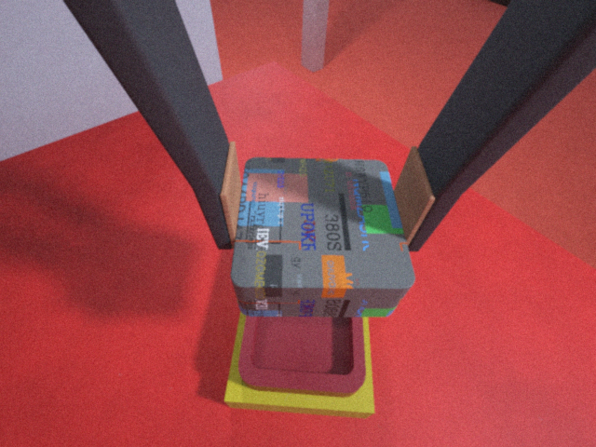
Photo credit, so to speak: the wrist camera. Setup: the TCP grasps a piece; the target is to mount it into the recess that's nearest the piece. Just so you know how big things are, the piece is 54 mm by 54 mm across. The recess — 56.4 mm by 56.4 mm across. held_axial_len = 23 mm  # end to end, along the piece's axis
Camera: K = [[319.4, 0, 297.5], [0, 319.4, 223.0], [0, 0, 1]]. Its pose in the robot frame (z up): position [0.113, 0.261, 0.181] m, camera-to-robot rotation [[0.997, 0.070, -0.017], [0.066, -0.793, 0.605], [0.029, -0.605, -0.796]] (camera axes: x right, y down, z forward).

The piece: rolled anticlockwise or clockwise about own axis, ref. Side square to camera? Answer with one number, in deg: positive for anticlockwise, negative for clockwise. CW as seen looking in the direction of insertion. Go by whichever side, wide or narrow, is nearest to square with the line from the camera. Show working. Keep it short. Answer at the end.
Across its lower end, its midline runs from (244, 248) to (382, 250)
Square to the camera, that would run from (246, 239) to (383, 260)
So it's rolled about 10° anticlockwise
Answer: 10
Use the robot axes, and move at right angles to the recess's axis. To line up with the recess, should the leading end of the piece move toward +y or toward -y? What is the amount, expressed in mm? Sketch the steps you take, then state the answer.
Move to the right ≈ -0.5 mm, along [1.00, -0.07, 0.00]
Move away from the viewer ≈ 0.8 mm, along [0.07, 1.00, 0.00]
y: -0.5 × -0.07 + 0.8 × 1.0 = 0.8 mm
Answer: +y, 0.8 mm
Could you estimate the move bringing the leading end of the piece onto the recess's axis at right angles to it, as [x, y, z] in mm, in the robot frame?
[-0.4, 0.8, 0.0]
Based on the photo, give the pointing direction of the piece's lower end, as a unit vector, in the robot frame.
[-0.01, 0.01, -1.00]
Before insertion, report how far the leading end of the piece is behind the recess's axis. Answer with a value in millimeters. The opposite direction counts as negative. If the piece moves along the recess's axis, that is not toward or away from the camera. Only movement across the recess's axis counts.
-0.8
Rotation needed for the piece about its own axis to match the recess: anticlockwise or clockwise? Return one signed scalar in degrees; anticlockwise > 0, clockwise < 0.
-4
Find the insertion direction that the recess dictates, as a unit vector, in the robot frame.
[0.00, 0.00, -1.00]
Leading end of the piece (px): (314, 249)
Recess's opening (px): (304, 320)
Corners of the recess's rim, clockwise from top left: (262, 274), (350, 280), (354, 375), (249, 367)
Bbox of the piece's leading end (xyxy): [237, 196, 395, 317]
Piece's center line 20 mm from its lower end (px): (319, 218)
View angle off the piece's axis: 32°
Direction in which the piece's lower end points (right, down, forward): [-0.04, 0.60, 0.80]
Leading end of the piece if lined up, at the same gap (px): (313, 248)
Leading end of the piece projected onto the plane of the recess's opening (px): (305, 321)
